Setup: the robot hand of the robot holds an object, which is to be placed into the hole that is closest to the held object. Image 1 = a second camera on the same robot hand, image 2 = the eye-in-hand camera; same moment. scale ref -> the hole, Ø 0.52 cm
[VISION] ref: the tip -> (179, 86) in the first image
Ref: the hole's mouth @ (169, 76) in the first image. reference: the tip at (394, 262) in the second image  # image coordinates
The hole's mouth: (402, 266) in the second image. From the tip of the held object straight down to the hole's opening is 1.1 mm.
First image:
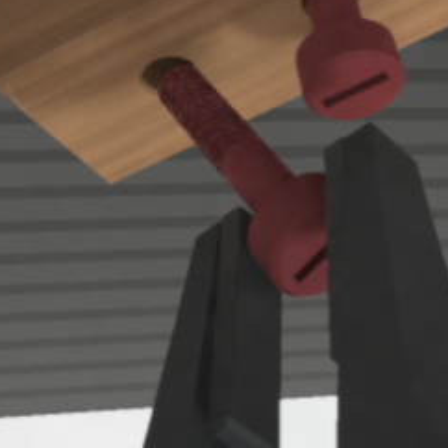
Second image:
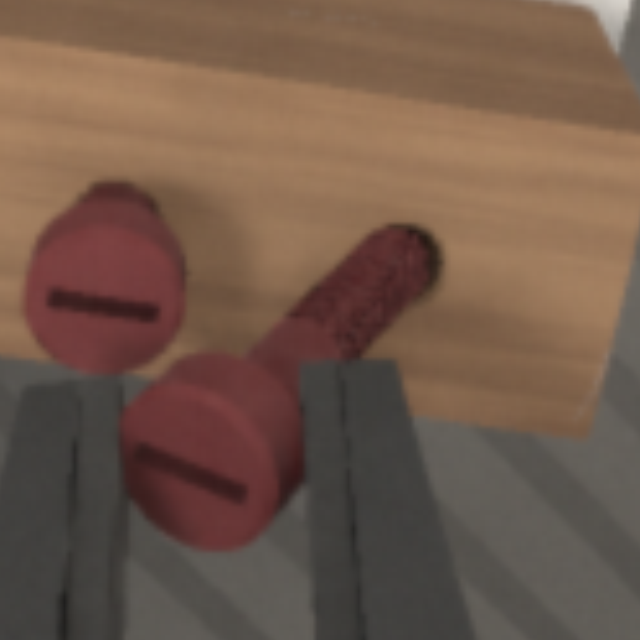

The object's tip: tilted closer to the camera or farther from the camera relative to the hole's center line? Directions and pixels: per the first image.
farther
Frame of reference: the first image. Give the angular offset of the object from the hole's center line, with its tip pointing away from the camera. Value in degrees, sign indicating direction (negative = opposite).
+16
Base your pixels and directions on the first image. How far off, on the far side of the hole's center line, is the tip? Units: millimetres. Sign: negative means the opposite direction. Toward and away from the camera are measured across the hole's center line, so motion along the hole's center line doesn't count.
0
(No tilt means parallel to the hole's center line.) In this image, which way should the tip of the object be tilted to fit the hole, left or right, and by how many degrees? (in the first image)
Right, 21 degrees
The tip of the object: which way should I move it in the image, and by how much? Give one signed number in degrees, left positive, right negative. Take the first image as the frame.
-21°
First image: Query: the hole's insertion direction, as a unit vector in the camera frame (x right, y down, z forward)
[-0.15, -0.66, 0.74]
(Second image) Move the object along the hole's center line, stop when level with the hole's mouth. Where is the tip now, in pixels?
(393, 254)
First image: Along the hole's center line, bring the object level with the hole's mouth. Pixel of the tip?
(178, 77)
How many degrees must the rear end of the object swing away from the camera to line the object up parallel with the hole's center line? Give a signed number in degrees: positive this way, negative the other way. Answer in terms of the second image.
+5
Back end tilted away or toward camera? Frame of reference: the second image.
toward
